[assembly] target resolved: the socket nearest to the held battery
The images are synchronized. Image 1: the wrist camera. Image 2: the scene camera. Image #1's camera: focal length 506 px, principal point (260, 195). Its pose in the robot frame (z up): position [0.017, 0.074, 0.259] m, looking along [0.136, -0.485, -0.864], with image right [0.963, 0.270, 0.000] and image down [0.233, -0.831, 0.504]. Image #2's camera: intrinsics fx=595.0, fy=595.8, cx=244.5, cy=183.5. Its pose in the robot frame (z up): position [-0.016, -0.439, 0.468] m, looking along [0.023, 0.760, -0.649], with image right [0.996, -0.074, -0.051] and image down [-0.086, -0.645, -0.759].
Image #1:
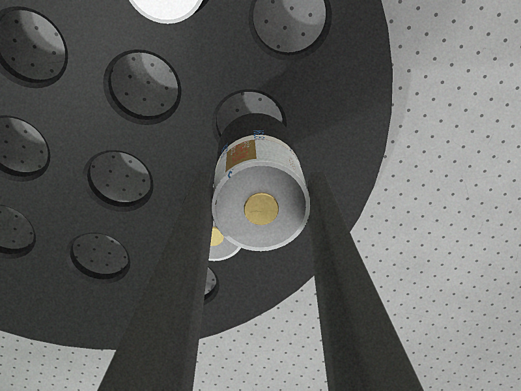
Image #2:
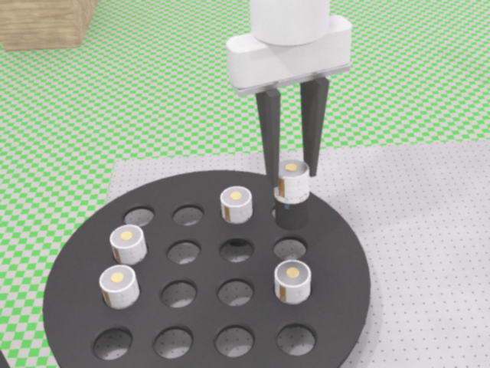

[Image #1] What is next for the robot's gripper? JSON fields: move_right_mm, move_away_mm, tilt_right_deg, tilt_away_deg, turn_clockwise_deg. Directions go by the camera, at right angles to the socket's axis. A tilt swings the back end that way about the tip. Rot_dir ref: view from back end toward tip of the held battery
{"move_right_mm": -3.5, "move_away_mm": 2.7, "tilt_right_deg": -2, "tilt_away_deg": 7, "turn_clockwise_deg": 0}
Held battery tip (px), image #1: (255, 149)
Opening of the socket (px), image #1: (249, 125)
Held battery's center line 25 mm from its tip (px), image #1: (257, 169)
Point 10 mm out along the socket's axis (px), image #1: (248, 133)
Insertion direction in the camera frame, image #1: [0.00, -0.50, 0.86]
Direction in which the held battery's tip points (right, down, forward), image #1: [-0.04, -0.40, 0.92]
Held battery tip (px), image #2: (291, 220)
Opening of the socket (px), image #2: (289, 246)
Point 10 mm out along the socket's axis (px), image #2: (289, 239)
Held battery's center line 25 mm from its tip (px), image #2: (291, 199)
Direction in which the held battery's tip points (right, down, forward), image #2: [0.05, 0.83, 0.55]
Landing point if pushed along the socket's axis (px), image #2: (291, 244)
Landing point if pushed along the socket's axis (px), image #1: (256, 120)
